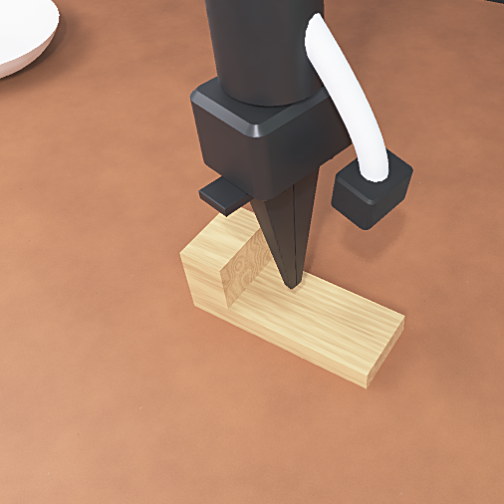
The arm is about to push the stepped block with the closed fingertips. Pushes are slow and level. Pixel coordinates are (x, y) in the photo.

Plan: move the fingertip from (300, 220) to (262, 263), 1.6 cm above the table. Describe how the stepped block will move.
It slides, and turns counterclockwise by about 10° (seen from above).
